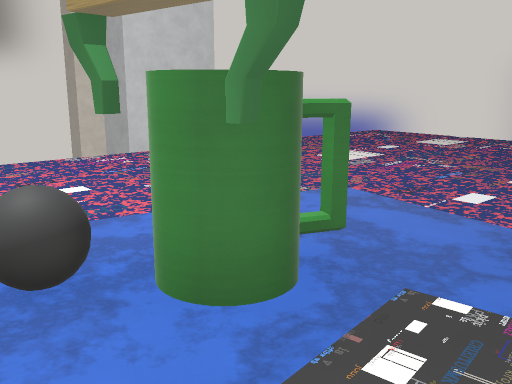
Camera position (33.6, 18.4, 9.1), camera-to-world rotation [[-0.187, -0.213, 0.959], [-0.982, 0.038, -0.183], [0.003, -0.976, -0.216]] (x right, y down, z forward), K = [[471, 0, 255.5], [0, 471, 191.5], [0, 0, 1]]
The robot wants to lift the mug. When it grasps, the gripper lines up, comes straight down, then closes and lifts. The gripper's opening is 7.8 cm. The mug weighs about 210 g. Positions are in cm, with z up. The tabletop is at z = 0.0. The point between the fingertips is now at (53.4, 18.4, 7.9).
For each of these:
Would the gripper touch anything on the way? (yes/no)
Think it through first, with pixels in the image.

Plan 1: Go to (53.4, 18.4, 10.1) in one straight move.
Path of the gripper's tip: (165, 117) to (163, 62)
Height above the table: 7.9 cm to 10.1 cm
Nothing is in the way.
Answer: no
